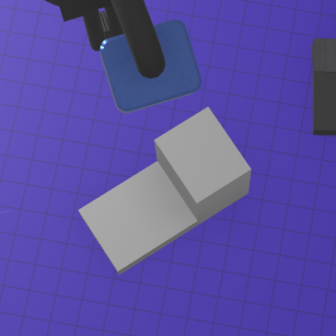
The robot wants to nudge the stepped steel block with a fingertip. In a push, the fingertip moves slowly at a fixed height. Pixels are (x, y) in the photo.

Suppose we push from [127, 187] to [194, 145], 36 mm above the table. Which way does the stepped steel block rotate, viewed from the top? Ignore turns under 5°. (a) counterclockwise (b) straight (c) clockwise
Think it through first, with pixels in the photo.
In the photo, it goes mostly right.
The center of mass is at [187, 179]. Projected to the push's height, it's at [186, 175].
The push's line passes above the center of mass.
Pushing right, above the center of mass, turns it clockwise.
Answer: c
